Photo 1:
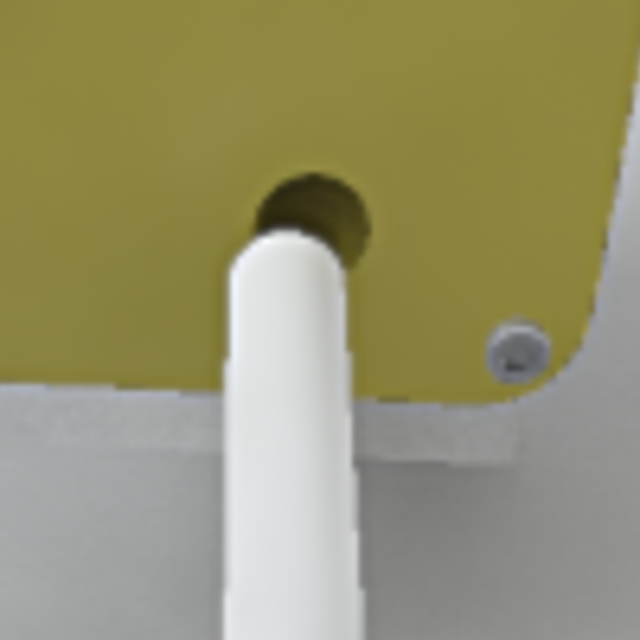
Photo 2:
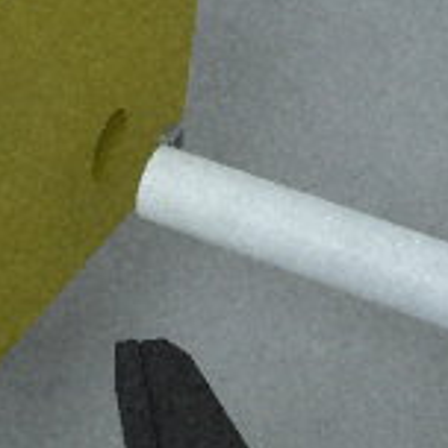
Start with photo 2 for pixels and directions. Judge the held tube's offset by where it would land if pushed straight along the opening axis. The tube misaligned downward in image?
Yes
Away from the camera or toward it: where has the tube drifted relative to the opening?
Toward it
